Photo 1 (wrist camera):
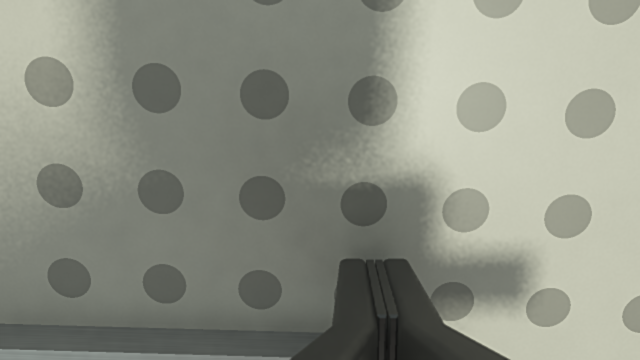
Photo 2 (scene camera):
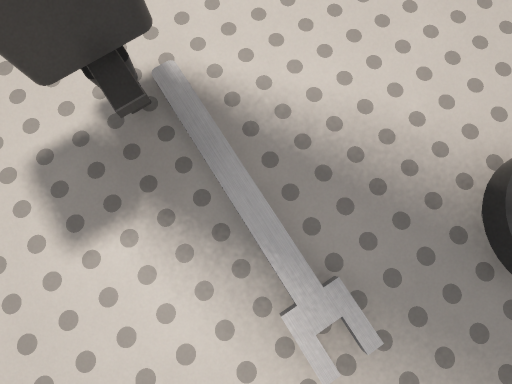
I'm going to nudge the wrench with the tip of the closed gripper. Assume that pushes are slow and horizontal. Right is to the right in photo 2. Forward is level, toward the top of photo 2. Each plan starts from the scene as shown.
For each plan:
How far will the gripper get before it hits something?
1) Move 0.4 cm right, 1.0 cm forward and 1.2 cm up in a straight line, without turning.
All the way
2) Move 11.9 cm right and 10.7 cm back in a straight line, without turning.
About 3.4 cm
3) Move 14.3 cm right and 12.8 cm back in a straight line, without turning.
About 3.4 cm
